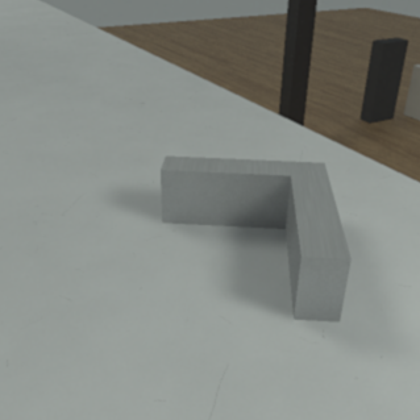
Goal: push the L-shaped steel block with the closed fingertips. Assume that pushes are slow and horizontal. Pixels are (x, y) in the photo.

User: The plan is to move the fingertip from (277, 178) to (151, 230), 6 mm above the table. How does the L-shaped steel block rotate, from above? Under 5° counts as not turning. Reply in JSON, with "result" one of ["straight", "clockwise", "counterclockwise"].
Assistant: {"result": "counterclockwise"}
